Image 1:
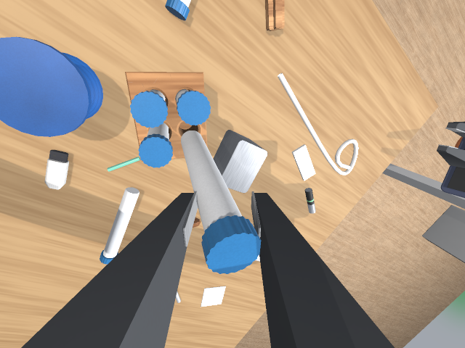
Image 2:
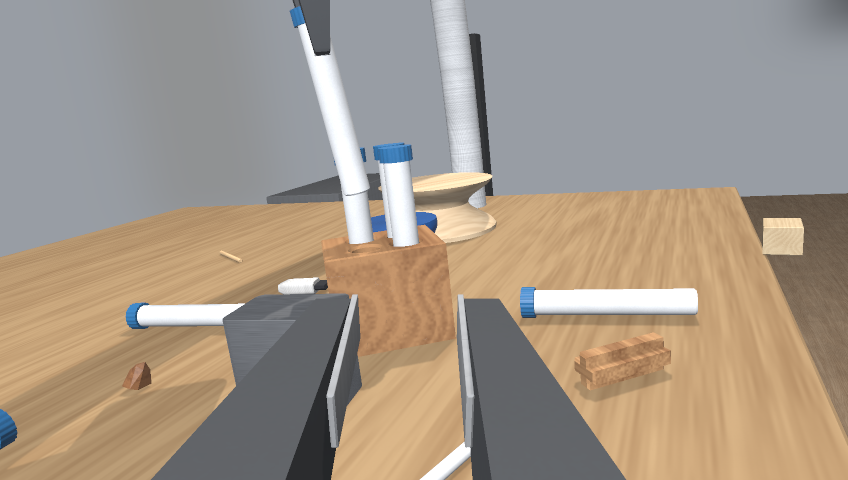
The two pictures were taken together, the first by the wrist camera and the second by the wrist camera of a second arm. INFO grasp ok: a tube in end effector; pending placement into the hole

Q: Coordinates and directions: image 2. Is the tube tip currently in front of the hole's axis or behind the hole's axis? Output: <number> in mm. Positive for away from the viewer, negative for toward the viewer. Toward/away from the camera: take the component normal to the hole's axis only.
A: 1.1
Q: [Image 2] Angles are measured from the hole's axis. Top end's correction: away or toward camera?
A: away
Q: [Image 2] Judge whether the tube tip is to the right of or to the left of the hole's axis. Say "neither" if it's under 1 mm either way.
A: neither
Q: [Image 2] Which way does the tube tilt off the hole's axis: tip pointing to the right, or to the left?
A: right
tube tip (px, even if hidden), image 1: [191, 140]
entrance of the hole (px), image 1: [188, 130]
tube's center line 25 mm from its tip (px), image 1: [197, 155]
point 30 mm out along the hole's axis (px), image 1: [192, 139]
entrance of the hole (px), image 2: [365, 248]
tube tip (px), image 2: [357, 192]
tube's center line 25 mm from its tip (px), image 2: [345, 149]
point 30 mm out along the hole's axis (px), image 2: [358, 197]
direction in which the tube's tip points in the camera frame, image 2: [0.22, 0.93, 0.29]
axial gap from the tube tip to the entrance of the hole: 32.8 mm
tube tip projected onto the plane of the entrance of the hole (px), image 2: [365, 247]
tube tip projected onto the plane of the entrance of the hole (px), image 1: [187, 130]
